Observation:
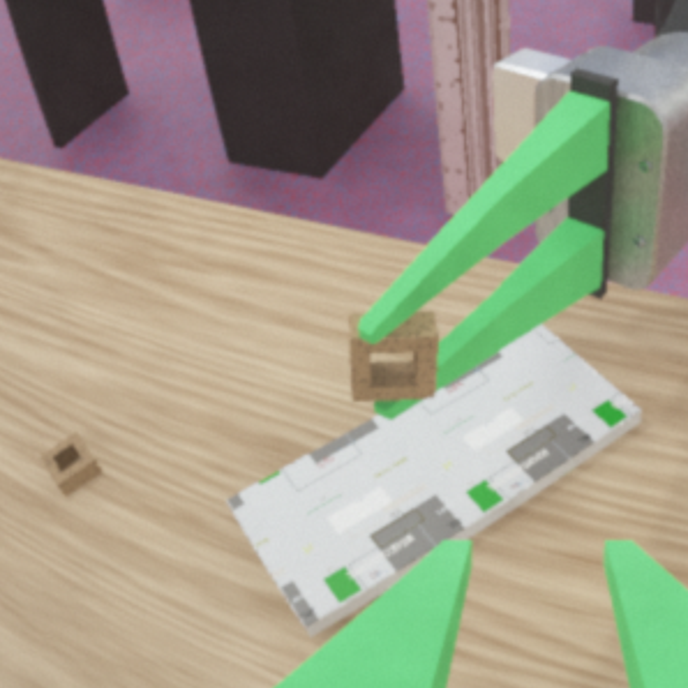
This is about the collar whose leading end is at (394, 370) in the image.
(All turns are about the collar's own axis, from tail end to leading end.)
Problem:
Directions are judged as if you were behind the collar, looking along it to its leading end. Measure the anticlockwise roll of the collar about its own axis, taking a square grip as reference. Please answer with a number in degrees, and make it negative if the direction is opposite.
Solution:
7
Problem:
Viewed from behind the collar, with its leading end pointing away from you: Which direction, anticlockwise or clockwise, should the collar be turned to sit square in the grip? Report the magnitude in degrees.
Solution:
7° clockwise
